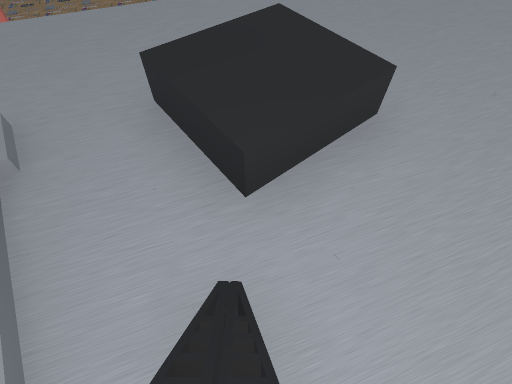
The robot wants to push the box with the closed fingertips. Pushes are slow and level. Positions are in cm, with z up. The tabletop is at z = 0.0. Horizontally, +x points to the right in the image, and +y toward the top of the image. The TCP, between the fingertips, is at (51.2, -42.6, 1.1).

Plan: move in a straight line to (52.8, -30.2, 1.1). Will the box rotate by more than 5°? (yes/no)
no

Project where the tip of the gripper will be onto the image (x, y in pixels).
(262, 111)

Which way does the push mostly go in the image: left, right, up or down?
up

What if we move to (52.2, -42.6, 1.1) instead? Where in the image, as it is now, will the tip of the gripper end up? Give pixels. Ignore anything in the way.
(252, 294)

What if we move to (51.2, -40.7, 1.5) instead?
(231, 249)

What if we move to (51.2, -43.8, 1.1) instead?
(228, 321)
